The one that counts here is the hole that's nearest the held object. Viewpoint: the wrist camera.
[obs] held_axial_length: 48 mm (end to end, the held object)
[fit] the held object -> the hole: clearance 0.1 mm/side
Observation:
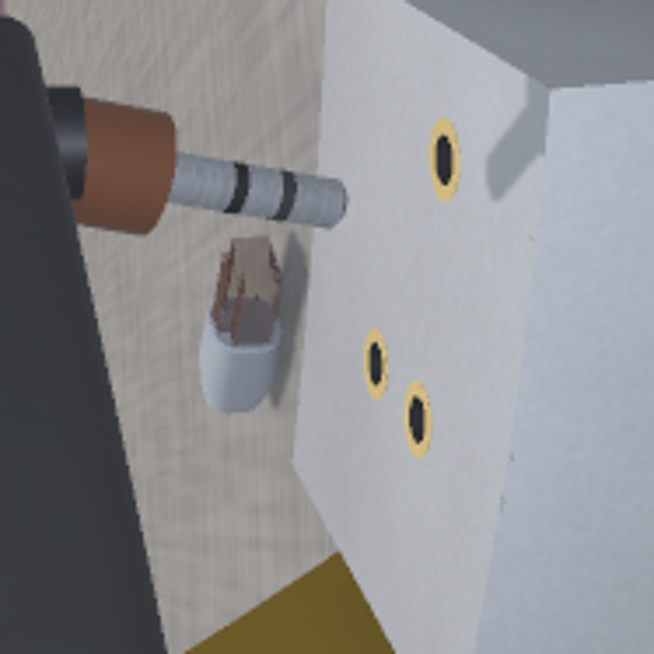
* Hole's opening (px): (444, 159)
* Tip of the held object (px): (339, 204)
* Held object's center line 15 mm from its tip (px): (138, 171)
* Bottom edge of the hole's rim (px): (445, 185)
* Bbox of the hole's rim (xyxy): [435, 134, 453, 185]
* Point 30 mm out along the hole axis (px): (36, 180)
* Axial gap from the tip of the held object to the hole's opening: 9.3 mm
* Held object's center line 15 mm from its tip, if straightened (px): (126, 216)
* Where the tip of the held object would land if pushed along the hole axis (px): (463, 195)

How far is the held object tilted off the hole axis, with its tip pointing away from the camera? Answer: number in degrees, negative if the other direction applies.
9

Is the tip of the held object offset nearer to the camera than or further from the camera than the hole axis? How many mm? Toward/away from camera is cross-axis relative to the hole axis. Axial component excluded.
Nearer, 3.4 mm

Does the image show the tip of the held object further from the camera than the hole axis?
No

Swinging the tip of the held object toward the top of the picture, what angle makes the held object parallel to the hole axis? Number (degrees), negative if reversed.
11
